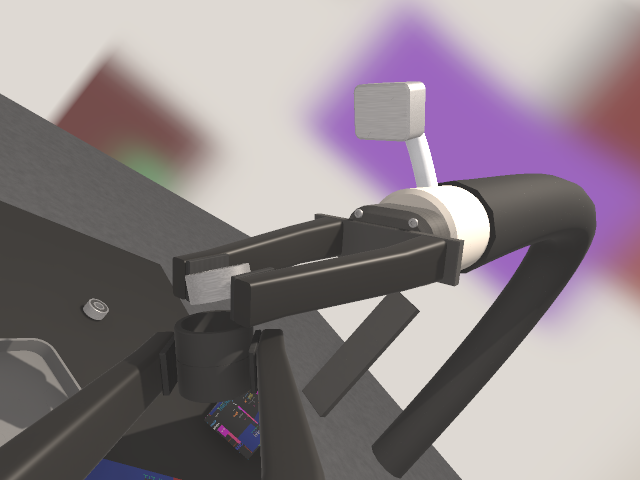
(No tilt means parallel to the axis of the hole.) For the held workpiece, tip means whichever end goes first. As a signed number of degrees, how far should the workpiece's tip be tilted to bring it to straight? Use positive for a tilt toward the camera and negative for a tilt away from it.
-10°

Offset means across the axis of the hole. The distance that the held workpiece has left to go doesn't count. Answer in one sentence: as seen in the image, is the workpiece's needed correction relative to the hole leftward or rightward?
Its needed correction is leftward.

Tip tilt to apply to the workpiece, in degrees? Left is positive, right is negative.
+8°
